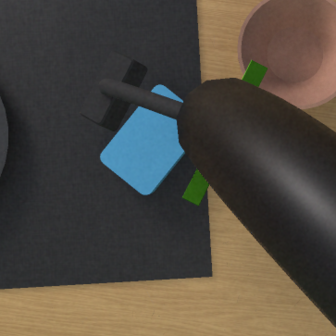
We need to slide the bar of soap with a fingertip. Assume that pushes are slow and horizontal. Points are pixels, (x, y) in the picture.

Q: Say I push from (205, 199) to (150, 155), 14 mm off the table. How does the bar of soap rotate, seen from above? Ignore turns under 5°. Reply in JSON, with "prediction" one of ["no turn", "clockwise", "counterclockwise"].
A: {"prediction": "clockwise"}
